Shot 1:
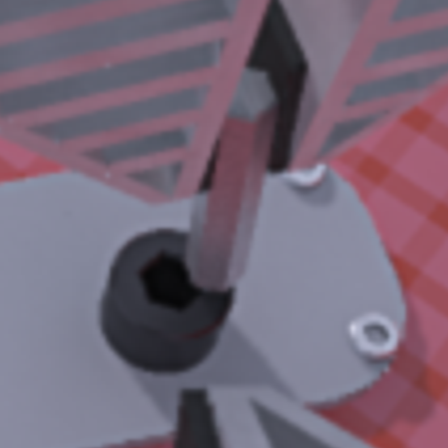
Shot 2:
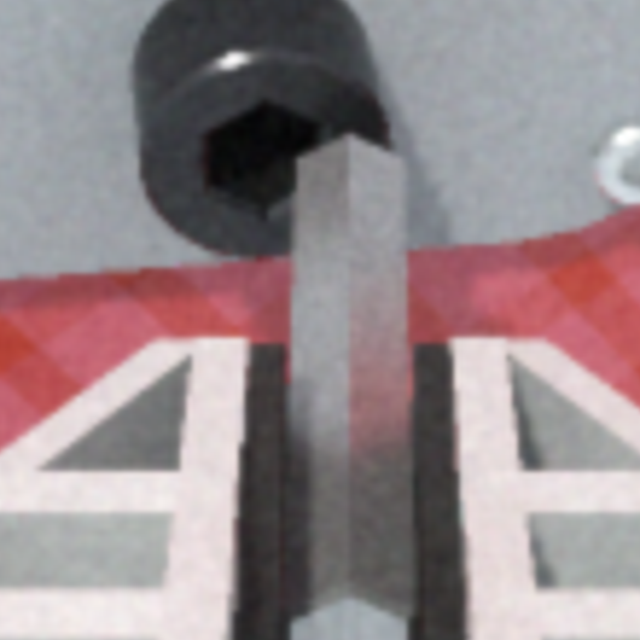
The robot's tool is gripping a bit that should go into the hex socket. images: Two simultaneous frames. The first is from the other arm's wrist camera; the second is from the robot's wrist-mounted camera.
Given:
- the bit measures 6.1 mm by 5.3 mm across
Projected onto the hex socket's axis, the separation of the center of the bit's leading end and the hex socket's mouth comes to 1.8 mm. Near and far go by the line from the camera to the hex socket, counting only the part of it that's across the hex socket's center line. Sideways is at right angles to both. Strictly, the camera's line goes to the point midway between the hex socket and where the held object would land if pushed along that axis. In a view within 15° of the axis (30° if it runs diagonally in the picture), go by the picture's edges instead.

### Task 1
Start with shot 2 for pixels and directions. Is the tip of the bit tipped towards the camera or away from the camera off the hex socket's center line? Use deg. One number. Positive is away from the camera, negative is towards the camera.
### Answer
1

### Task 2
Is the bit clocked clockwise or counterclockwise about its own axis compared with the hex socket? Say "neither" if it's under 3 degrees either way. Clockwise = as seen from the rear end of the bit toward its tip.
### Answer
neither

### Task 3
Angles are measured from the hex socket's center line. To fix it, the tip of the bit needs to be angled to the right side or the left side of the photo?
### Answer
It needs to be angled to the left side.

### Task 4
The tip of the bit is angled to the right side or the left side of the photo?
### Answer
It is angled to the right side.

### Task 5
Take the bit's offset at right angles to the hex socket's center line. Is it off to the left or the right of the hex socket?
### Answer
right

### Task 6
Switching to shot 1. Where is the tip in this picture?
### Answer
[214, 267]

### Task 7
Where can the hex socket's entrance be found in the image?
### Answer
[173, 281]

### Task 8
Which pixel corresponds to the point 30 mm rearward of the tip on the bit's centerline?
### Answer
[242, 105]

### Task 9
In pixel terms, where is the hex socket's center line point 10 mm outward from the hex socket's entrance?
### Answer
[191, 231]

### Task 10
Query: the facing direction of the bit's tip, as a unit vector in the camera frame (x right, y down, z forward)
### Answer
[0.10, 0.52, 0.85]

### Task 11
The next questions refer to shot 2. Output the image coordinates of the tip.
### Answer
[349, 180]

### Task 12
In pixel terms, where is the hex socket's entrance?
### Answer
[266, 161]

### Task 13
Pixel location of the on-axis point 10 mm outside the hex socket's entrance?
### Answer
[286, 281]

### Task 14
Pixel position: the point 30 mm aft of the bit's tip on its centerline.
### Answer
[349, 608]

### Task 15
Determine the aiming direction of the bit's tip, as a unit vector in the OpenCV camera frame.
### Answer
[0.00, -0.51, 0.86]

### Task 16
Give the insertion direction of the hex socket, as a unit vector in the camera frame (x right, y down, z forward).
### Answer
[-0.12, -0.52, 0.85]

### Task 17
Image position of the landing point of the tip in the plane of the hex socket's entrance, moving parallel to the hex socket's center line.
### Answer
[345, 160]

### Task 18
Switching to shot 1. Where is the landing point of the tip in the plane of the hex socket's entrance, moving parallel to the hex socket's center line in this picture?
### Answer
[211, 276]

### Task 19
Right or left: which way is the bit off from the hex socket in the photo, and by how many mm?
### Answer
Right, 3.4 mm

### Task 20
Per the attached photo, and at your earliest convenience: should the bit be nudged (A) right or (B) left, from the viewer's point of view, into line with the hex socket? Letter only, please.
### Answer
B
